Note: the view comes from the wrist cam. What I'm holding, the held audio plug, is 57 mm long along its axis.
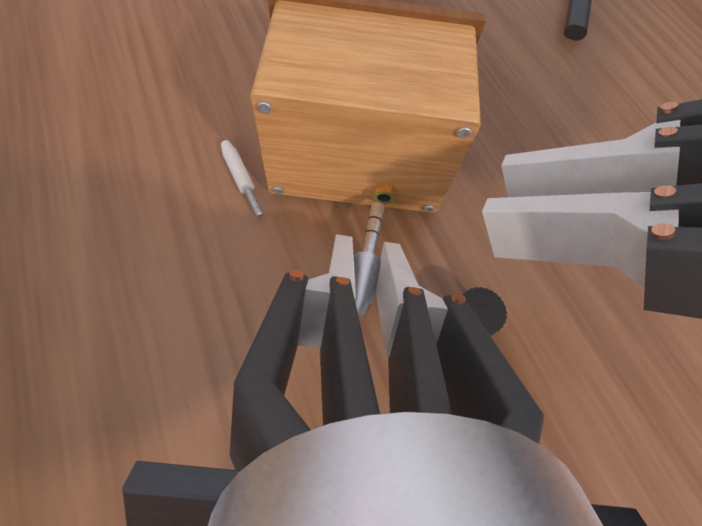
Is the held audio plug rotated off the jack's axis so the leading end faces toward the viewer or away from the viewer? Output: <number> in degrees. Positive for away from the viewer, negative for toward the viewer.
2
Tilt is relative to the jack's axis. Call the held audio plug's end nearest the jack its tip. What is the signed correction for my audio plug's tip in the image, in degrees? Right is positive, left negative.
-6°
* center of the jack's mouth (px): (383, 197)
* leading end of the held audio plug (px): (378, 204)
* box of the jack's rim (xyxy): [377, 193, 390, 201]
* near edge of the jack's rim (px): (384, 193)
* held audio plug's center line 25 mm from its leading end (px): (368, 249)
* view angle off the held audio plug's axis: 56°
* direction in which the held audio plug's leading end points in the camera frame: [0.20, -0.88, 0.43]
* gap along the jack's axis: 3.1 mm
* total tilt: 6°
